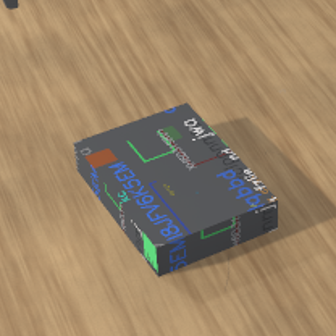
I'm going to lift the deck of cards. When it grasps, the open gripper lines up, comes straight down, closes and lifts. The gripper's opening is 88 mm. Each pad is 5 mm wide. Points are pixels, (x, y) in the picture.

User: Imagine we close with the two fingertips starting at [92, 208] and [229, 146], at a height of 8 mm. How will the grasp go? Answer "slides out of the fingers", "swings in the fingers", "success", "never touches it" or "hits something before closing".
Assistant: success
